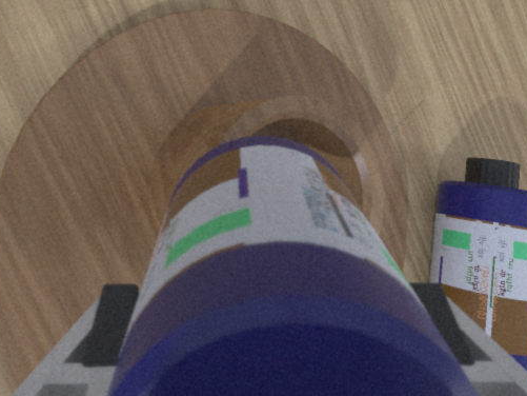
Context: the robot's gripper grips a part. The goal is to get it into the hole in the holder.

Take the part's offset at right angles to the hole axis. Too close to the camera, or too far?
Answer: Too close.
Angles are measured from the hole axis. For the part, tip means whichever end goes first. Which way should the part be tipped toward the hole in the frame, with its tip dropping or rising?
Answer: dropping
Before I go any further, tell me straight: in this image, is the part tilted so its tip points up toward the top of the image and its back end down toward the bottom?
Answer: Yes
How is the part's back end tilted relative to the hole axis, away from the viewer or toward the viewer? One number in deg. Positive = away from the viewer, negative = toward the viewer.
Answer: -21
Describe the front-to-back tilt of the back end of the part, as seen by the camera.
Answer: Leaning toward the camera
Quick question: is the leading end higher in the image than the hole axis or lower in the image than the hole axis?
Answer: Lower
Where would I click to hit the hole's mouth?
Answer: (300, 200)
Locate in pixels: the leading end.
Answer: (260, 225)
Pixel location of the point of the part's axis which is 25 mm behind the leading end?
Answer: (266, 273)
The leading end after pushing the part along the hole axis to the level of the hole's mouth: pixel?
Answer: (224, 214)
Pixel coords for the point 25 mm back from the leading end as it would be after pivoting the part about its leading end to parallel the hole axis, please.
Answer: (318, 241)
